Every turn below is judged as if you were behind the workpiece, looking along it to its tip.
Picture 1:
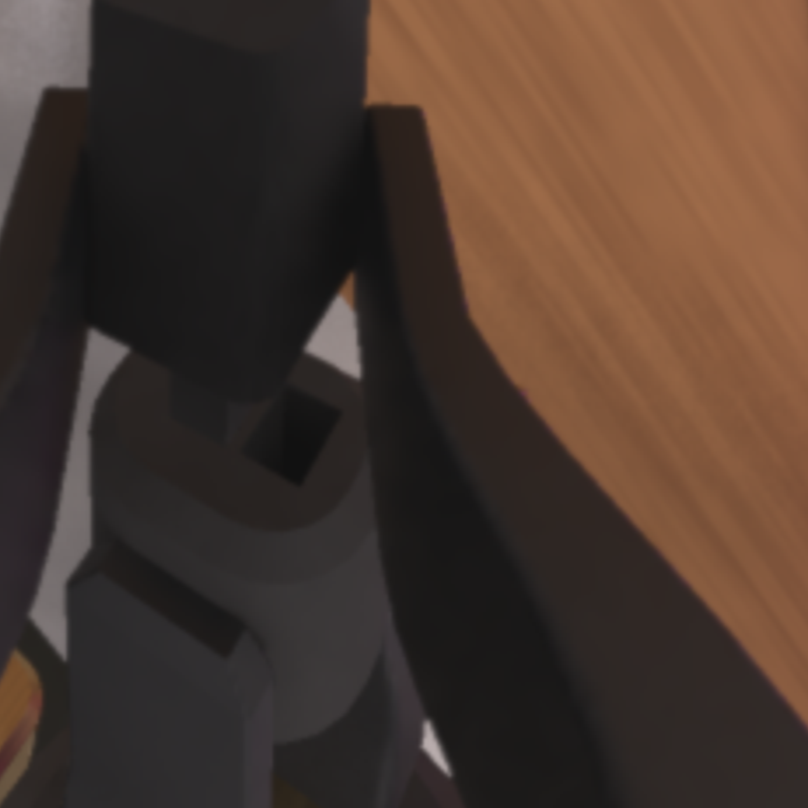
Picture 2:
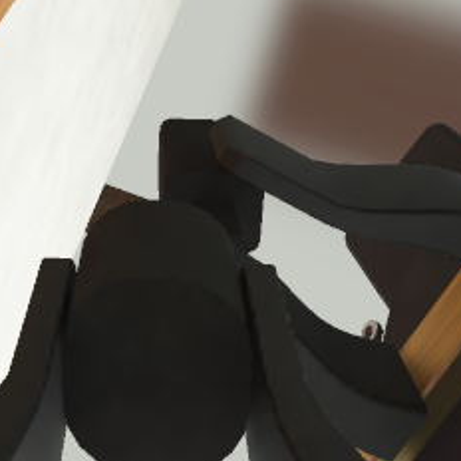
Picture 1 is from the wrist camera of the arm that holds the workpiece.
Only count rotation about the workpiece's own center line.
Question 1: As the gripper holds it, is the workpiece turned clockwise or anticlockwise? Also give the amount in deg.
28° clockwise
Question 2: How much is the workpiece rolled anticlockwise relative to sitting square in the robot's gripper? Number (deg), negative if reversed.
-28
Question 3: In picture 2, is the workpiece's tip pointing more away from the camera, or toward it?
Toward
